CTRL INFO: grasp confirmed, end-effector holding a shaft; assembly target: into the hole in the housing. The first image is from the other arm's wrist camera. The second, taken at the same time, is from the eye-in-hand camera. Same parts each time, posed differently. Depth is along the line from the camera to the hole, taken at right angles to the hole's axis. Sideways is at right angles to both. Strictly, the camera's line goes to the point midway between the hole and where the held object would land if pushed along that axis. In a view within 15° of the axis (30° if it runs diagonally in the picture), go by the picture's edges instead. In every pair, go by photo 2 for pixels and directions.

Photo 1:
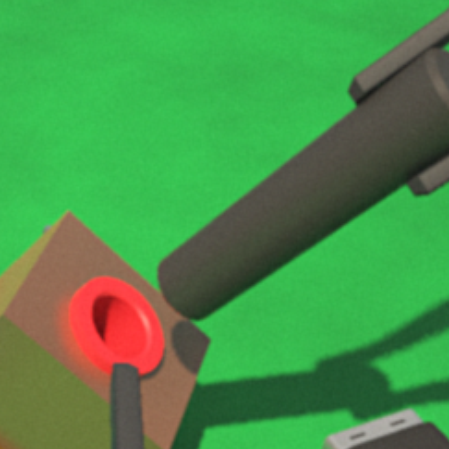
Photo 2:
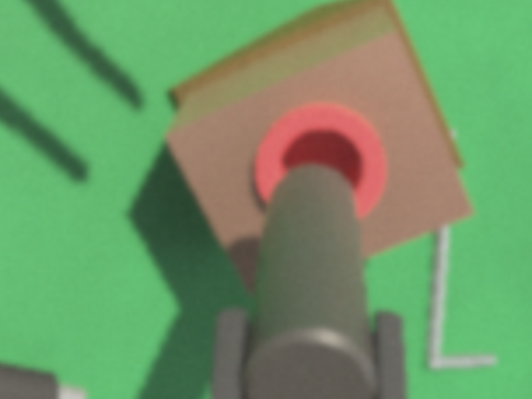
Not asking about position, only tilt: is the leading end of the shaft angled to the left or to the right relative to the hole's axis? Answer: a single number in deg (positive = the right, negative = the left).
0
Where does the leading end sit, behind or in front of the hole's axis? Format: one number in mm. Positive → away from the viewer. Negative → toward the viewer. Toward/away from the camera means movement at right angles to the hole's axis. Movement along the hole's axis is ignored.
1.0
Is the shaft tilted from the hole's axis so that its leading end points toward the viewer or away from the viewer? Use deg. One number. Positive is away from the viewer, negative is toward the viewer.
0
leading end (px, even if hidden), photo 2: [311, 206]

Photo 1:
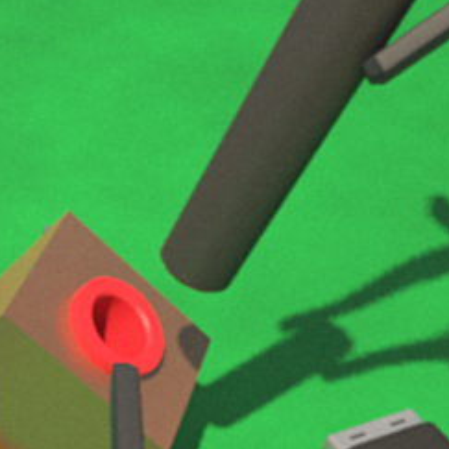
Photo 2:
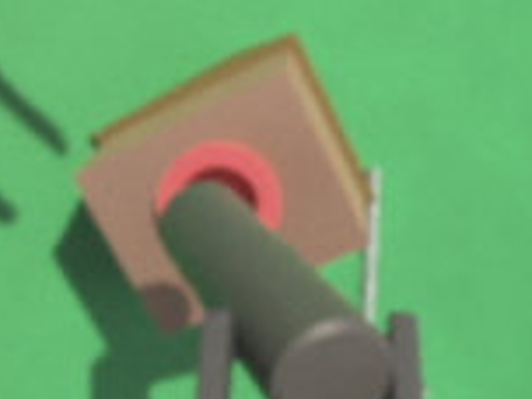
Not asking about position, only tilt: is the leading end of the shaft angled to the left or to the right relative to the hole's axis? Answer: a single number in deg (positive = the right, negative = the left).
-19
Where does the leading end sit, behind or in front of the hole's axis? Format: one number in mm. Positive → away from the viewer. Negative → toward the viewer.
-4.4
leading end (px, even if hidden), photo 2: [200, 223]

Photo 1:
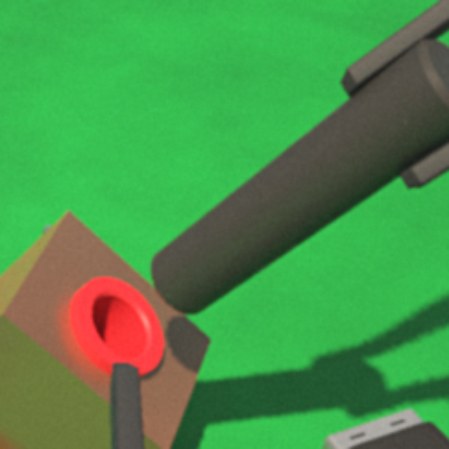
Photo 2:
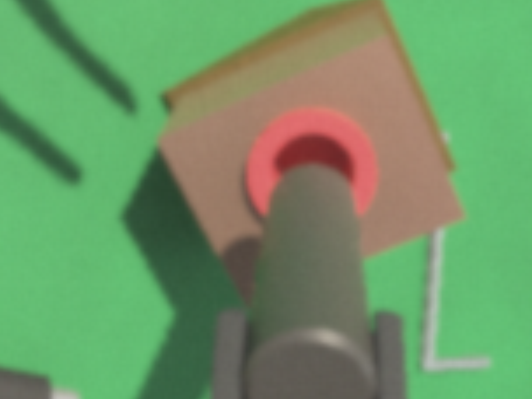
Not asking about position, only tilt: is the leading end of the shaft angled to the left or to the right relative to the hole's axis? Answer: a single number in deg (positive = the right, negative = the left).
0
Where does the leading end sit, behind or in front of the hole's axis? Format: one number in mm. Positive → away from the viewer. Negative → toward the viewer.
0.0
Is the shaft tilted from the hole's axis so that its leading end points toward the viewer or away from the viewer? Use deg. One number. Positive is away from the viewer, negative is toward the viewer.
0
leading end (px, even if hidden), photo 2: [311, 206]

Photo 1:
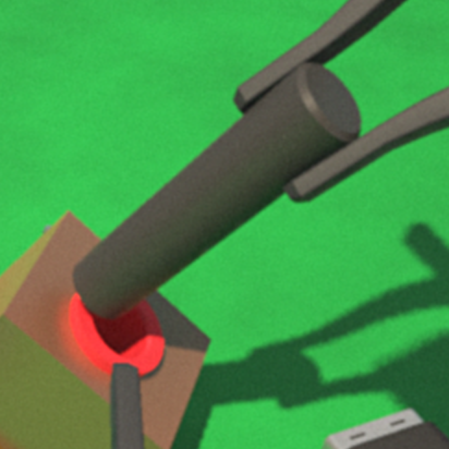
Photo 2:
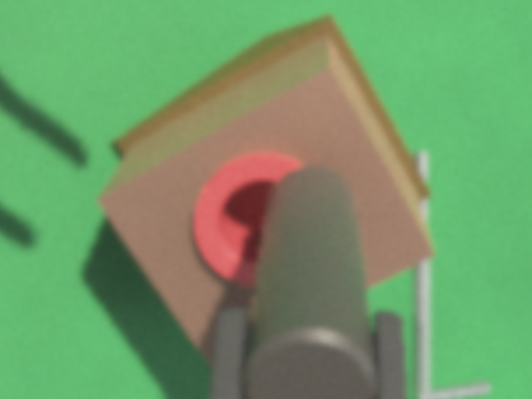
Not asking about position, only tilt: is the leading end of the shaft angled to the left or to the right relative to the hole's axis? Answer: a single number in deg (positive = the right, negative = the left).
0
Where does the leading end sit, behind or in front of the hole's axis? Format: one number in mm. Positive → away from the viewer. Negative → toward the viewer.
-5.4
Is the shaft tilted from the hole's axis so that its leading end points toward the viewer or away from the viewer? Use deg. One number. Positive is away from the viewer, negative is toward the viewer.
0
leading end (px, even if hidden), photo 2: [311, 206]
